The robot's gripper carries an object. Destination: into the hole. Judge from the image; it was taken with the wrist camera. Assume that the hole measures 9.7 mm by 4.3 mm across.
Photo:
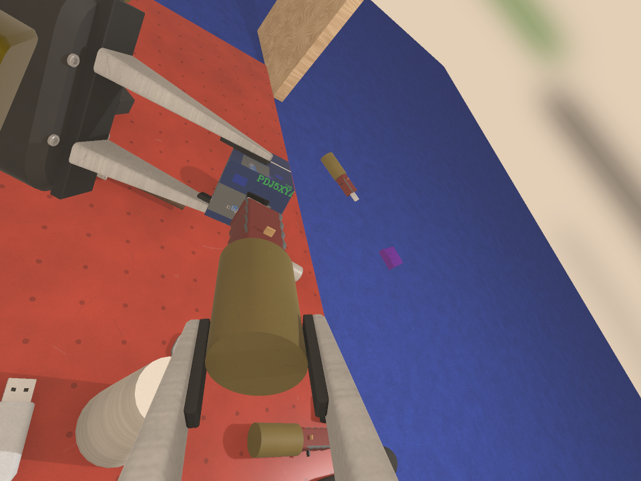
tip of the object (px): (256, 206)
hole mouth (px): (256, 201)
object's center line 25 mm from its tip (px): (256, 240)
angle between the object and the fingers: 0.0°
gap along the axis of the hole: 15 mm
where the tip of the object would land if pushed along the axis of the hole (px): (257, 194)
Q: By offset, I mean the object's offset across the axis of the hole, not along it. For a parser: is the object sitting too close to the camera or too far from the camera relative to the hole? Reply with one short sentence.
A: It is too close to the camera.
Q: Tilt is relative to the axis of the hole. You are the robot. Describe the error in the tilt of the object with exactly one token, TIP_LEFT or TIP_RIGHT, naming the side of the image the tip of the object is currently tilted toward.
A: TIP_LEFT
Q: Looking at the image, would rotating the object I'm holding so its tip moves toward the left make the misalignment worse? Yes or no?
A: Yes
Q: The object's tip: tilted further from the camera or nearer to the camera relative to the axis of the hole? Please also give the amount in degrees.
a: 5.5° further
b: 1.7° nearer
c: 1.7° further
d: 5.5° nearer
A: d
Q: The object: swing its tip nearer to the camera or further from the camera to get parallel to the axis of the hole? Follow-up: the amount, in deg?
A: further, 5.5°
